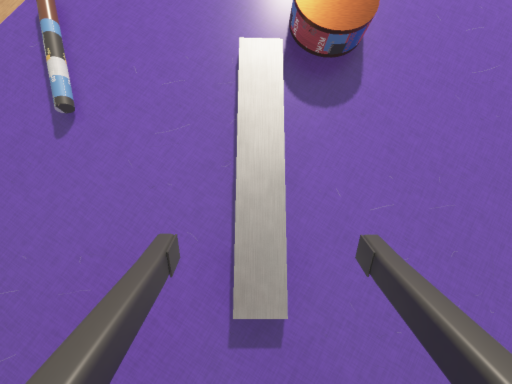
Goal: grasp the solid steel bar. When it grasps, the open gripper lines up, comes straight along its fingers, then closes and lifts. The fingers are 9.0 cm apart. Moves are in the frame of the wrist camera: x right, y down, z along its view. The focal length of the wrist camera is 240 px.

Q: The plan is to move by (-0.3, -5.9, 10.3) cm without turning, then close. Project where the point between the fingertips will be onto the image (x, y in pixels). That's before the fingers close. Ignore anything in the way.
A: (259, 157)

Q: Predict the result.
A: It's held firmly, and lifts cleanly.

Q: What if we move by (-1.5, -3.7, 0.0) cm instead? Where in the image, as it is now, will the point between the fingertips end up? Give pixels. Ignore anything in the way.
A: (240, 172)

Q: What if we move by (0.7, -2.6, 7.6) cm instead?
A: (273, 193)
